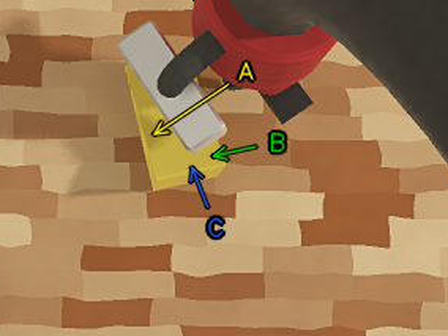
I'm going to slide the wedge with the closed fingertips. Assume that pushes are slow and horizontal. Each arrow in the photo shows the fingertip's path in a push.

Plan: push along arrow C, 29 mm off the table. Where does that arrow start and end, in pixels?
From (207, 207) to (192, 167)

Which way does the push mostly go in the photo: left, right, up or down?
up

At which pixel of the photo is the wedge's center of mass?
(176, 135)

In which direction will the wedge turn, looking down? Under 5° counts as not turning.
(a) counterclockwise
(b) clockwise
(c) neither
c
